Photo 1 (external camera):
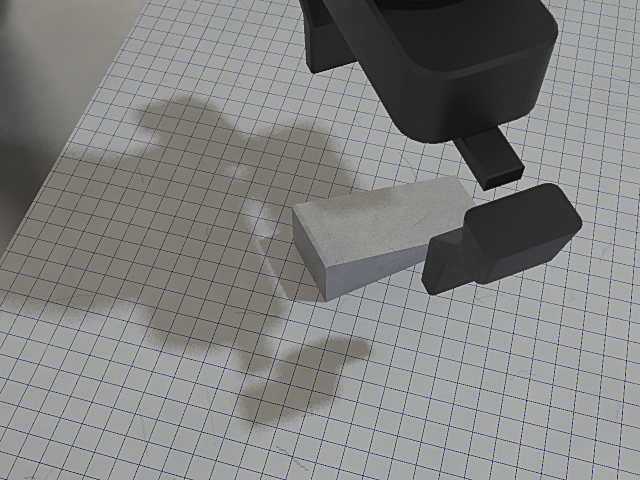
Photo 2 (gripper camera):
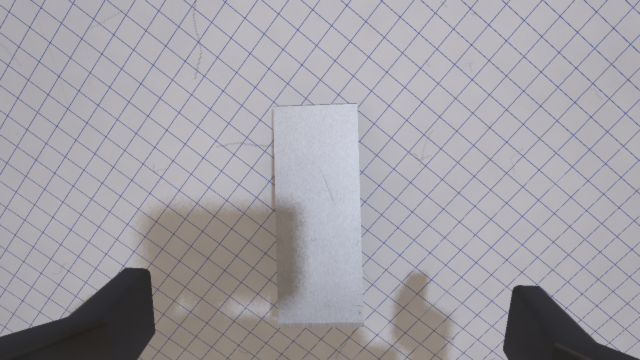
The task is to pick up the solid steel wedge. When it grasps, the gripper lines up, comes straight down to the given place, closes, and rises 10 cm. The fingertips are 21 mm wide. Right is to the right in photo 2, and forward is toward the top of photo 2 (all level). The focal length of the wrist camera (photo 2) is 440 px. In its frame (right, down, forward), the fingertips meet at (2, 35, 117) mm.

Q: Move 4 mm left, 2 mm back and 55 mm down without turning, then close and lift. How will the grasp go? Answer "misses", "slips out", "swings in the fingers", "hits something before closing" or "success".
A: success

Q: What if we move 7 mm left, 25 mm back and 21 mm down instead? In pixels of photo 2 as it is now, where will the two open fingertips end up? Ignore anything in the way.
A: (164, 334) and (451, 348)

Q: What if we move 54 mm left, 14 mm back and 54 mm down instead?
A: (78, 258) and (314, 268)
